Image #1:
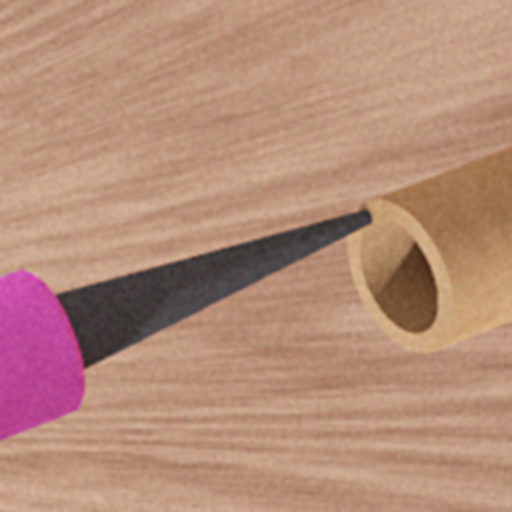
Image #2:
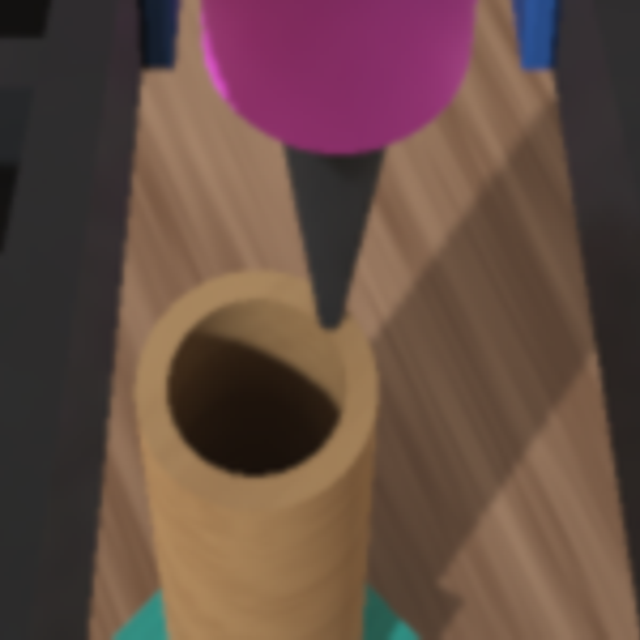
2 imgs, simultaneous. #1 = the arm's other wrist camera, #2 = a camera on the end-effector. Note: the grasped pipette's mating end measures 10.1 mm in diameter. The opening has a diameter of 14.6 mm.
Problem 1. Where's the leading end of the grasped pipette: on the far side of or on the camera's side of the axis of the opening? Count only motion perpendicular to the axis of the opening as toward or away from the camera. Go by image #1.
Far side
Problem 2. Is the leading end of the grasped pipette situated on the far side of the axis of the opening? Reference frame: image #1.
Yes
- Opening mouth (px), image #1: (397, 277)
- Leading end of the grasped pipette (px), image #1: (367, 216)
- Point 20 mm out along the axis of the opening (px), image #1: (246, 336)
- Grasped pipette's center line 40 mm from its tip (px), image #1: (64, 333)
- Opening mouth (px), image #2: (256, 385)
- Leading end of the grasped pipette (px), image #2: (330, 319)
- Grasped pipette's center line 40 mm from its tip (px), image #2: (336, 52)
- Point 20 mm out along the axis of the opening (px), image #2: (252, 268)
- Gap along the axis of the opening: 0.2 mm
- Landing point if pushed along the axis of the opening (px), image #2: (330, 320)
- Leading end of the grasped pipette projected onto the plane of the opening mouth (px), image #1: (368, 216)
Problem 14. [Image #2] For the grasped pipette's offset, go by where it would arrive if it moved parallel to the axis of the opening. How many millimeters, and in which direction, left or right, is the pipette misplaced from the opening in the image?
6.0 mm, right
